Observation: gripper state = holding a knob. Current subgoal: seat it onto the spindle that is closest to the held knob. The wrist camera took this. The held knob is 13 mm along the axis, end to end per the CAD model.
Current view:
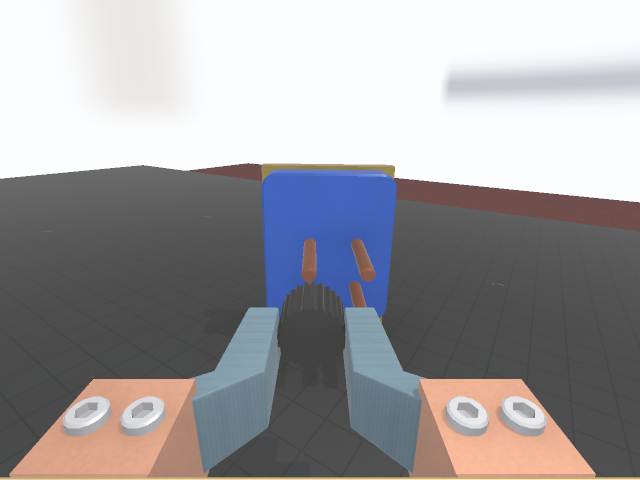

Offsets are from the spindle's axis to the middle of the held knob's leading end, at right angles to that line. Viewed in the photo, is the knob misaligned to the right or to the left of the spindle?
Right
